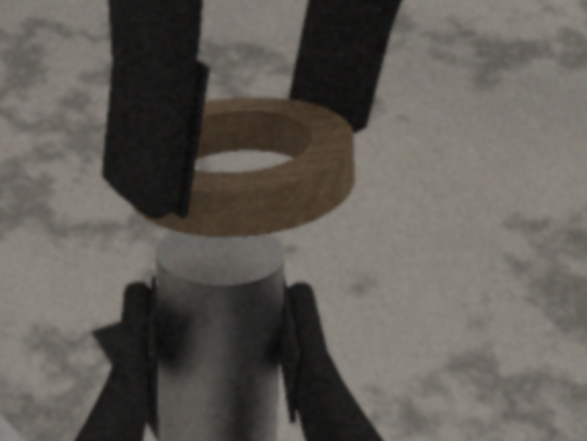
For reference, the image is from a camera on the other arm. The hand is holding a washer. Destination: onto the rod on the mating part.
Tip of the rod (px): [220, 251]
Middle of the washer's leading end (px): [239, 181]
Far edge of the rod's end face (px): [221, 221]
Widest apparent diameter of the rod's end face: 128 px
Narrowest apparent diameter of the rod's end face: 64 px
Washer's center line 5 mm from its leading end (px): [236, 149]
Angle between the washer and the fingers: 14°
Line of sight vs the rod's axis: 60°
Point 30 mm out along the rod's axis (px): [222, 64]
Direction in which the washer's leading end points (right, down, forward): [0.11, 0.92, 0.38]
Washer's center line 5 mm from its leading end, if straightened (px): [239, 149]
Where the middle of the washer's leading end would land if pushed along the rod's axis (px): [237, 271]
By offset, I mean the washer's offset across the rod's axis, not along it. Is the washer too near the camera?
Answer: Yes
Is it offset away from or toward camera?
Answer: Toward
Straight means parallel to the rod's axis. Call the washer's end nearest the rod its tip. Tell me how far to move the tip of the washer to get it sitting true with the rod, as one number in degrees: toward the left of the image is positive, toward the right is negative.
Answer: 5°
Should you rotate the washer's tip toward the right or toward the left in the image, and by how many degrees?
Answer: Toward the left, 5°
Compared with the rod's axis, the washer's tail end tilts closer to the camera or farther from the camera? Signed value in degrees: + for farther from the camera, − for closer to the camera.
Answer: -1
